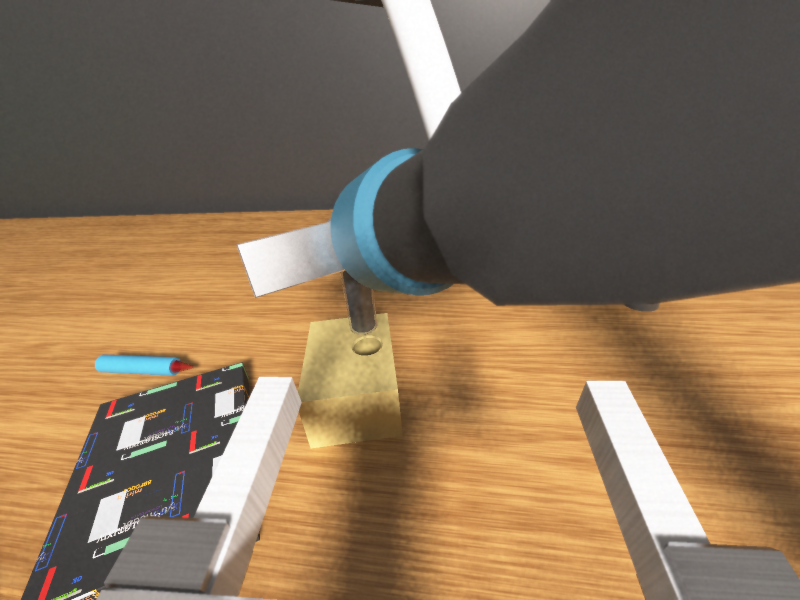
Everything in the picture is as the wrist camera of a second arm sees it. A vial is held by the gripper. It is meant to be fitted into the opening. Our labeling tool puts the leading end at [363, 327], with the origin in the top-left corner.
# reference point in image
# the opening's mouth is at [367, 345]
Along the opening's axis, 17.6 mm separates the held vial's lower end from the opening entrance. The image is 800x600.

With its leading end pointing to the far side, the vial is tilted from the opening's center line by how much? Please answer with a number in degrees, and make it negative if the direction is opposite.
0
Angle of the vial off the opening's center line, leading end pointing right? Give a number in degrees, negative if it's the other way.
0
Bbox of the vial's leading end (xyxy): [351, 320, 376, 334]
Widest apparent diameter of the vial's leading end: 25 px
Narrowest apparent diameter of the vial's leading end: 14 px
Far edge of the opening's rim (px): [365, 336]
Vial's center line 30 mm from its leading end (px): [358, 291]
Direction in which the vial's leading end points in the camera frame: [0.07, 0.85, 0.53]
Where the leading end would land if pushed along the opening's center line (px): [366, 345]
